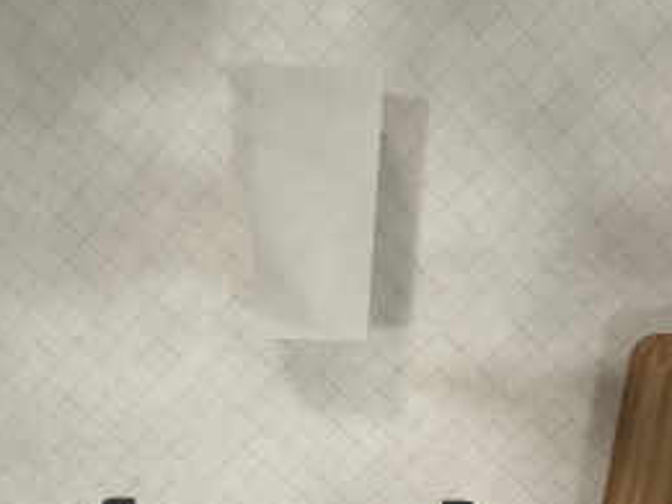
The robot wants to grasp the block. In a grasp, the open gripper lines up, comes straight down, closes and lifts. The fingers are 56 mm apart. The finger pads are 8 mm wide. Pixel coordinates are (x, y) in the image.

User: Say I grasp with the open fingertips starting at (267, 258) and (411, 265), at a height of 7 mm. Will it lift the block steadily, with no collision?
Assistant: No.
